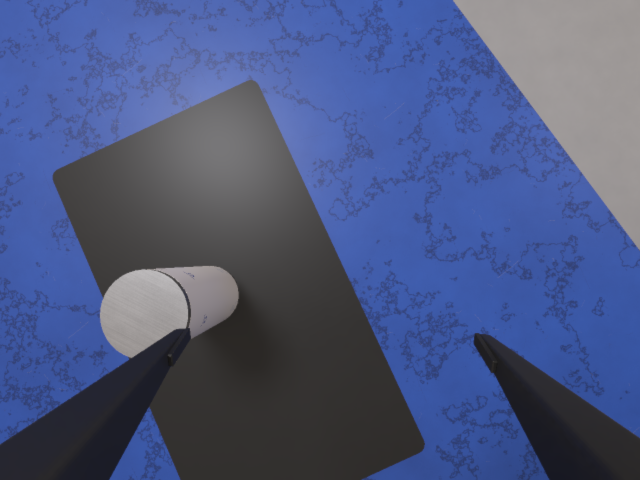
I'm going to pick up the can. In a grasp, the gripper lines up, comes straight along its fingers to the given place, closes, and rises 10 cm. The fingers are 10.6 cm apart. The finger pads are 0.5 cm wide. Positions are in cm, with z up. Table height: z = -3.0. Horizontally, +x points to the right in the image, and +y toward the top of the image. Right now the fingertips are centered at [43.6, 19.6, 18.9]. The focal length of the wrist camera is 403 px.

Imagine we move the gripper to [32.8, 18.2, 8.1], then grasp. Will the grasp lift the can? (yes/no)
yes
